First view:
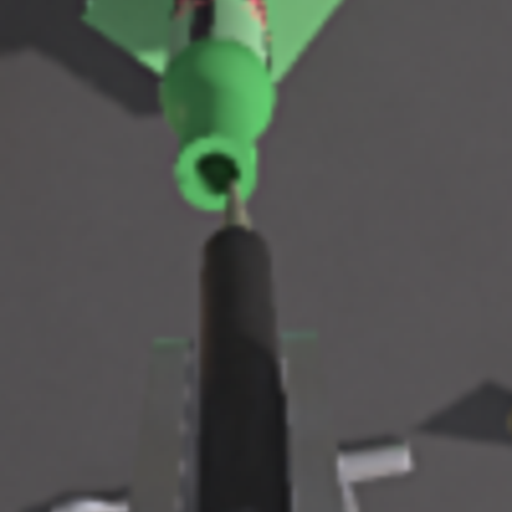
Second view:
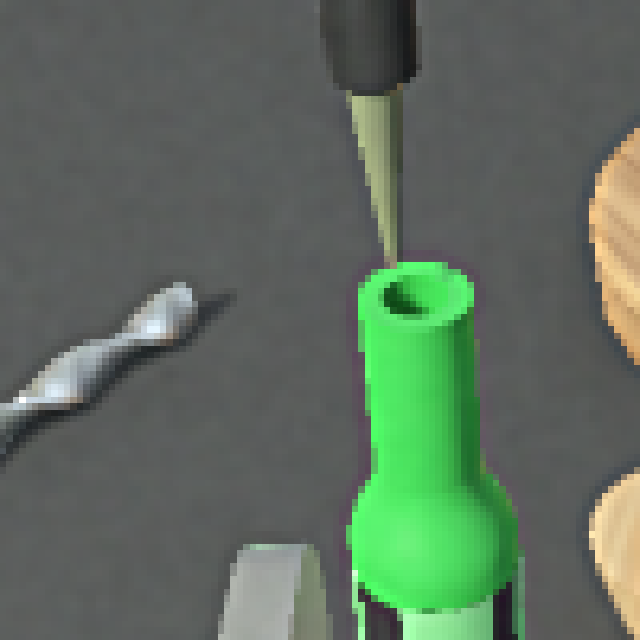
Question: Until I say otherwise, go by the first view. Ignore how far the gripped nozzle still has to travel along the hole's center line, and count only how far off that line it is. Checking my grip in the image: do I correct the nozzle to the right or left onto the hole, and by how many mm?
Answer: Left, 2.5 mm
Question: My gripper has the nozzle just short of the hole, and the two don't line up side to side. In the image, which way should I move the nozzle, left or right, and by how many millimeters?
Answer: Left, 2.5 mm
